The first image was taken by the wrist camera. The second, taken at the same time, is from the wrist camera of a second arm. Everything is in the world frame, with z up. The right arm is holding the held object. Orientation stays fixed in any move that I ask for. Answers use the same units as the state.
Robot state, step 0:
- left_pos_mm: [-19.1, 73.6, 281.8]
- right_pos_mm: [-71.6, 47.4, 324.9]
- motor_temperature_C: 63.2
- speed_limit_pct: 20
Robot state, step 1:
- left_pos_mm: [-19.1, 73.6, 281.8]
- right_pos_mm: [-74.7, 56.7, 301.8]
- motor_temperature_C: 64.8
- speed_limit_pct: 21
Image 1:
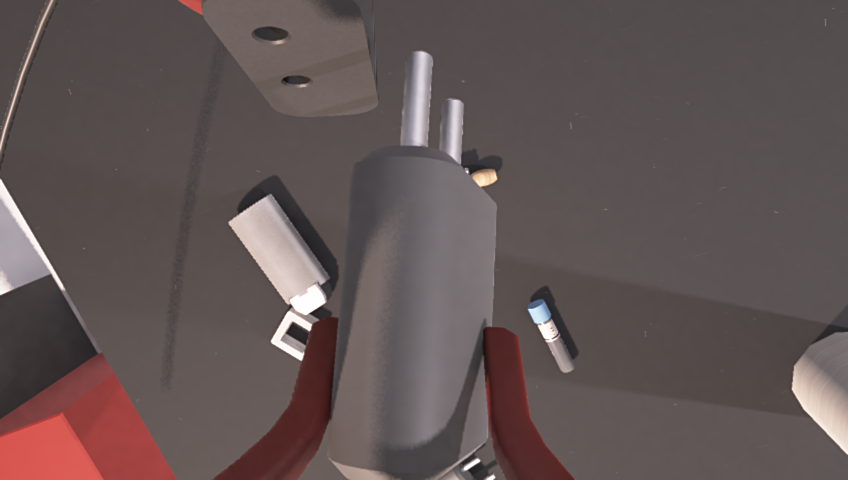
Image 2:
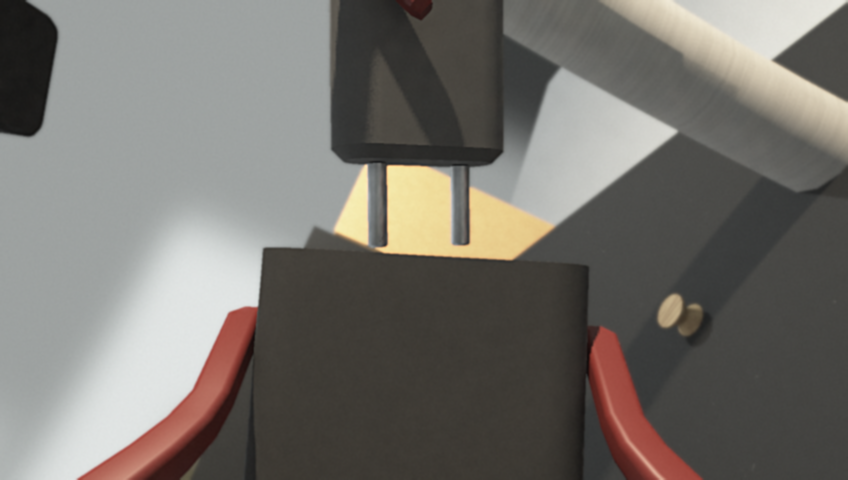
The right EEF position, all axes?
[-74.7, 56.7, 301.8]
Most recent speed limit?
21%
